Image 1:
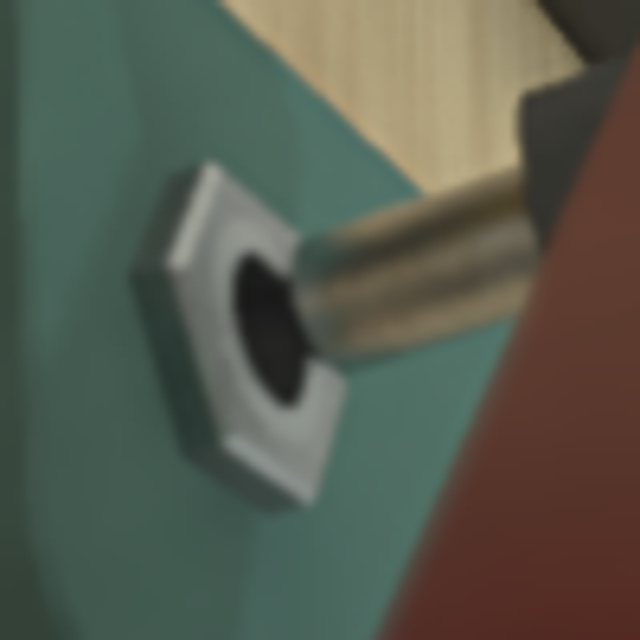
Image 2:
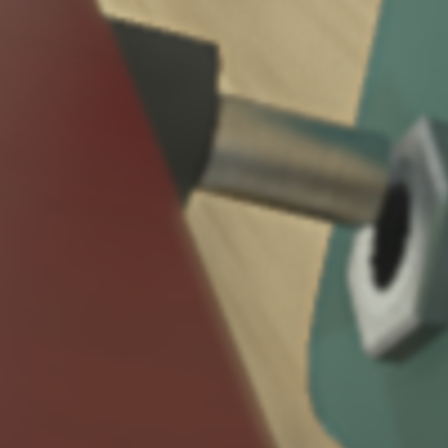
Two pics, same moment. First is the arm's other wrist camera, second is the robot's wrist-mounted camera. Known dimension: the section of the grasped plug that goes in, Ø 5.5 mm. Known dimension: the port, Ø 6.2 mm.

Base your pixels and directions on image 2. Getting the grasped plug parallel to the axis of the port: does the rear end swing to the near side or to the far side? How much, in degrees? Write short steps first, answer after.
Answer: If it were straight, the grasped plug would be seen about 71° from end-on
It's seen about 74° from end-on
Its rear end leans 74 - 71 = 3° to the far side, so its leading end points to the near side
So: 3 degrees to the near side
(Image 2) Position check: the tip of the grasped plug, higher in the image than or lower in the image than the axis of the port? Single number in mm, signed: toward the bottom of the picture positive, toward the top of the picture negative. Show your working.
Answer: Leading end at (386, 186), port at (391, 236)
Gap along the axis ≈ 0.3 mm
Pushed straight in, it lands at (391, 187)
Its miss has a component of 48.8 px toward the top of the picture
Scale that way ≈ 18.7 px/mm
Offset = 48.8 / 18.7 = 2.6 mm
So: -2.6
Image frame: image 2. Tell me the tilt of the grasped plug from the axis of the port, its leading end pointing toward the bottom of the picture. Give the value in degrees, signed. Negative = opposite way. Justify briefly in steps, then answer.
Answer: Leading end at (386, 186)
10 mm back along its center line: (208, 141)
If it were straight, that would be at (209, 149)
The difference has a component of 7.9 px toward the top of the picture
At about 18.72 px/mm, that's 7.9 / 18.72 = 0.4 mm
Its rear end leans asin(0.4 / 10) = 2° that way, so its leading end points toward the bottom of the picture
So: 2
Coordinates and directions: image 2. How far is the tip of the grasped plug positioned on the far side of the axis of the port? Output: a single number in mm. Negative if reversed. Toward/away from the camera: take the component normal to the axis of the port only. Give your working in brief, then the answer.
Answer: Image 2: leading end at (386, 186), port at (391, 236)
Image 1: leading end at (304, 314), port at (269, 330)
Let g be the gap along the axis, d the offset away from image 2's camera, and s the offset downward in image 2
s ≈ -2.6 mm
In image 2 it looks 0.7 mm out along the axis: 0.94 g + 0.34 d = 0.7
In image 1 it looks -0.2 mm across the axis (down is positive): -0.91 d - 0.42 s = -0.2
Solving: g = 0.2 mm, d = 1.4 mm
So: 1.4
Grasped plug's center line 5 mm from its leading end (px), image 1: (425, 273)
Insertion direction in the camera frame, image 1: [-0.94, 0.30, 0.18]
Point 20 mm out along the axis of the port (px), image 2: (27, 162)
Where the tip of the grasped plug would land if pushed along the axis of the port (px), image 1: (297, 317)
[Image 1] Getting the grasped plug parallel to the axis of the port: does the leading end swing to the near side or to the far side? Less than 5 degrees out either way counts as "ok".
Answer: ok
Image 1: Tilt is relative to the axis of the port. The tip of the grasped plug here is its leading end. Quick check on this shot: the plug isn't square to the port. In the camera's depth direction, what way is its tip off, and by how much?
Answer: Toward the camera, 4°
